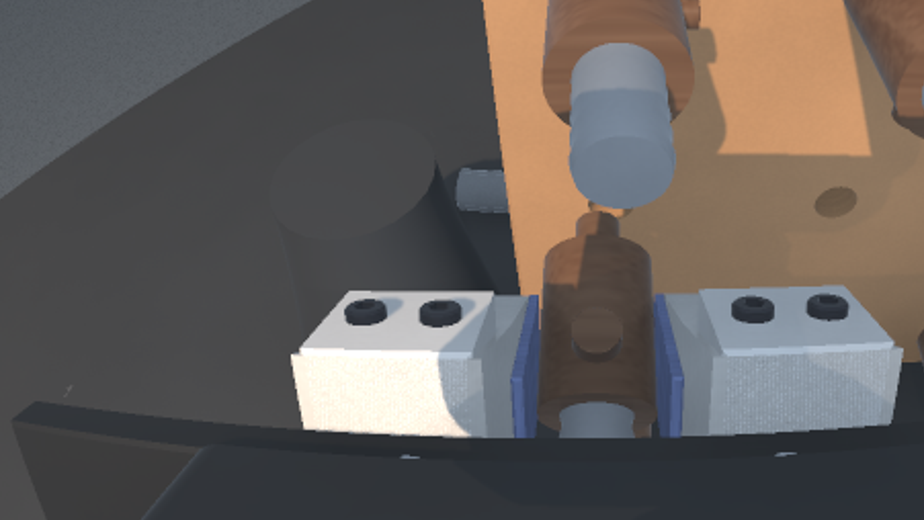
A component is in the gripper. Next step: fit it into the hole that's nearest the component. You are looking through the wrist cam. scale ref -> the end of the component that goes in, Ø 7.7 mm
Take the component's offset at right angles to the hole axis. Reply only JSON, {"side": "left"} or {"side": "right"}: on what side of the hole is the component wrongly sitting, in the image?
{"side": "left"}
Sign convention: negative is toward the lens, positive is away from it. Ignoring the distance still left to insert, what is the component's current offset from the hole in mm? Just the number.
-6
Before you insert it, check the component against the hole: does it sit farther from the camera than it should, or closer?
Closer
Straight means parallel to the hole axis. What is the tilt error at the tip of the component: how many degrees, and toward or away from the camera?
6.7° toward the camera
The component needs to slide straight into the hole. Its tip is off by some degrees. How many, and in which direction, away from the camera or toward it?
6.7 degrees, toward the camera.
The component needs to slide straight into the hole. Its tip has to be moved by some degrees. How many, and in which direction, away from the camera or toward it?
6.7 degrees, away from the camera.
